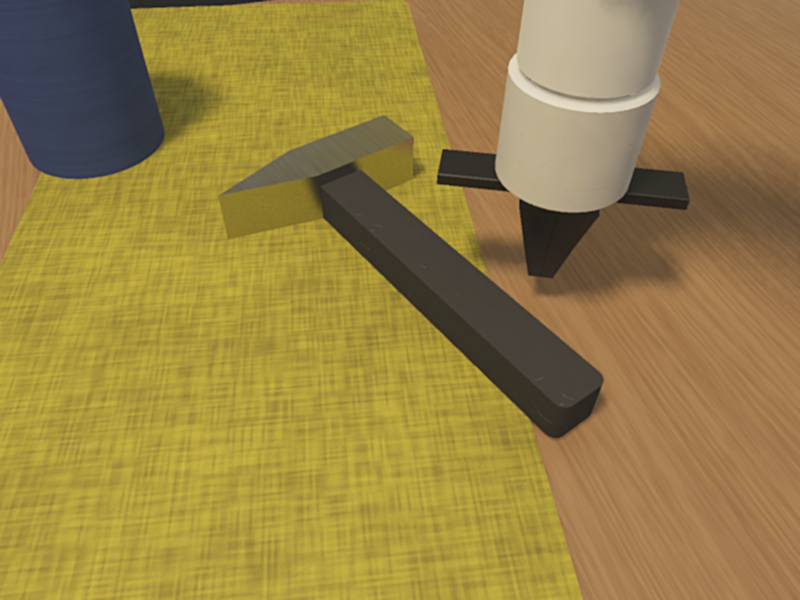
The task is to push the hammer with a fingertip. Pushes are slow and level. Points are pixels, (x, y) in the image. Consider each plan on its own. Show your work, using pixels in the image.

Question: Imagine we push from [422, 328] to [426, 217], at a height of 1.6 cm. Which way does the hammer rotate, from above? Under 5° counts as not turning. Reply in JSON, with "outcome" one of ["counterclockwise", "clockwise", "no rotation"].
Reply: Center of mass: [342, 182]
Looking along the push, its line passes 4.9 cm right of the center of mass.
Pushing on the right turns it counterclockwise.
Answer: {"outcome": "counterclockwise"}

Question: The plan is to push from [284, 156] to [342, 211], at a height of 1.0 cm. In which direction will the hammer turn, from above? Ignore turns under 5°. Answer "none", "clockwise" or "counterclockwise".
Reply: Center of mass: [342, 182]
Looking along the push, its line passes 1.1 cm right of the center of mass.
Pushing on the right turns it counterclockwise.
Answer: counterclockwise

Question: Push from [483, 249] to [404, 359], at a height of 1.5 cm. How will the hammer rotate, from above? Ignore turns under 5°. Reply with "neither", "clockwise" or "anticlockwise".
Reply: Center of mass: [342, 182]
Looking along the push, its line passes 9.4 cm left of the center of mass.
Pushing on the left turns it clockwise.
Answer: clockwise

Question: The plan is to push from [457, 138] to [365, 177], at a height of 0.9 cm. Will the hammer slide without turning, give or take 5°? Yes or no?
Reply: Center of mass: [342, 182]
Looking along the push, its line passes 0.3 cm right of the center of mass.
That leaves almost no lever to turn it.
Answer: Yes

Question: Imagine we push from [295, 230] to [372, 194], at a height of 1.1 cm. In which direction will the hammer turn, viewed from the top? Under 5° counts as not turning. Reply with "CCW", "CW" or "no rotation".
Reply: Center of mass: [342, 182]
Looking along the push, its line passes 1.5 cm right of the center of mass.
Pushing on the right turns it counterclockwise.
Answer: CCW

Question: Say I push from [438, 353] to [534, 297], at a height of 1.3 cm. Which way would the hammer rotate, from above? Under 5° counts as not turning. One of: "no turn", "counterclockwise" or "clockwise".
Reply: Center of mass: [342, 182]
Looking along the push, its line passes 13.0 cm right of the center of mass.
Pushing on the right turns it counterclockwise.
Answer: counterclockwise
